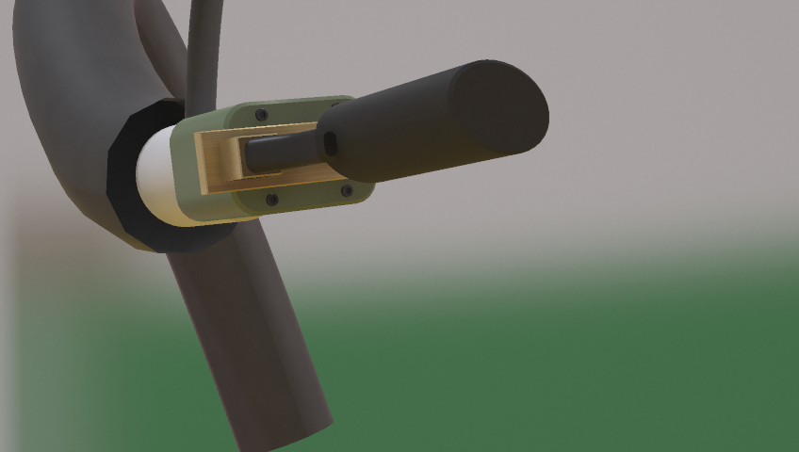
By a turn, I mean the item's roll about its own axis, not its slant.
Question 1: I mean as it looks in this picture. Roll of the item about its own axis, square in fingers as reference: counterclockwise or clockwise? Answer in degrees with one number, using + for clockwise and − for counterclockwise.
17

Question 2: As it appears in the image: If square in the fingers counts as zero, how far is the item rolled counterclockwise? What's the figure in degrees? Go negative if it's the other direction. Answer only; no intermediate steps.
-17
